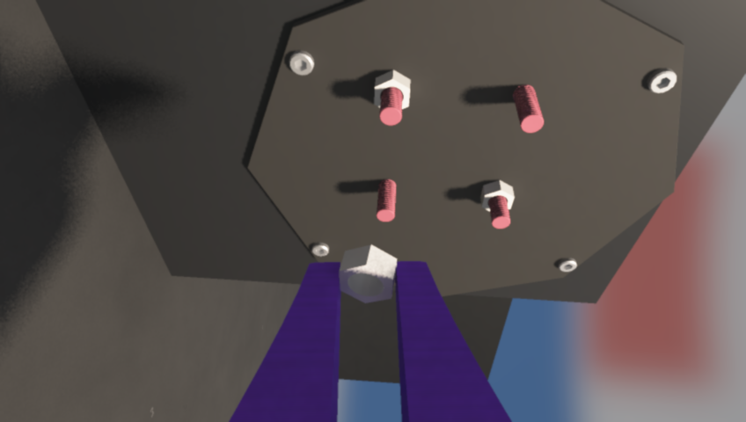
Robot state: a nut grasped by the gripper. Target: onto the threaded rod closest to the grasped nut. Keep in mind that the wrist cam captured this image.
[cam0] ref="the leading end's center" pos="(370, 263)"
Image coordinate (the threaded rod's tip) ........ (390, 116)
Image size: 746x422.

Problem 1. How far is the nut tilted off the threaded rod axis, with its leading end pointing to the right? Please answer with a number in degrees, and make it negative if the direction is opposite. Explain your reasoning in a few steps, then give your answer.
Leading end at (370, 263)
10 mm back along its center line: (360, 307)
If it were straight, that would be at (366, 309)
The difference has a component of 6.6 px to the left
At about 5.81 px/mm, that's 6.6 / 5.81 = 1.1 mm
Its tail end leans asin(1.1 / 10) = 6° that way, so its leading end points to the right
Final answer: 6
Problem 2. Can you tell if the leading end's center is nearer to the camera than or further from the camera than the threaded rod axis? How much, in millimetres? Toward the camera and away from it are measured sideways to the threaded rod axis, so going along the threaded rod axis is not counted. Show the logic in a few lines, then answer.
Leading end at (370, 263), threaded rod at (390, 116)
Gap along the axis ≈ 50.4 mm
Pushed straight on, it lands at (384, 108)
Its miss has a component of 8.1 px nearer to the camera
Scale that way ≈ 3.21 px/mm
Offset = 8.1 / 3.21 = 2.5 mm
Final answer: Nearer, 2.5 mm
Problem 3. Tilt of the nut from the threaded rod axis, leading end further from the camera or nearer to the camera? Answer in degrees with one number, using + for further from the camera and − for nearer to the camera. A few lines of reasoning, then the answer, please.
Leading end at (370, 263)
10 mm back along its center line: (360, 307)
If it were straight, that would be at (366, 309)
The difference has a component of 1.4 px nearer to the camera
At about 3.13 px/mm, that's 1.4 / 3.13 = 0.4 mm
Its tail end leans asin(0.4 / 10) = 2° that way, so its leading end points further from the camera
Final answer: 2
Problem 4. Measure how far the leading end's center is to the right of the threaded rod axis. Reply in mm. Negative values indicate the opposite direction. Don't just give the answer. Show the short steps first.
Leading end at (370, 263), threaded rod at (390, 116)
Gap along the axis ≈ 50.4 mm
Pushed straight on, it lands at (384, 108)
Its miss has a component of 6.7 px to the left
Scale that way ≈ 3.83 px/mm
Offset = 6.7 / 3.83 = 1.7 mm
Final answer: -1.7
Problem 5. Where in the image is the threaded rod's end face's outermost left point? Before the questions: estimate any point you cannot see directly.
(379, 115)
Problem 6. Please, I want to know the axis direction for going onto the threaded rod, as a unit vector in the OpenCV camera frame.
[0.07, -0.72, 0.69]
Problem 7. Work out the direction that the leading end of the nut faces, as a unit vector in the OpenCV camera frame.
[0.18, -0.68, 0.71]
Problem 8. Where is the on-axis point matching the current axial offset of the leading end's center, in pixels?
(379, 272)
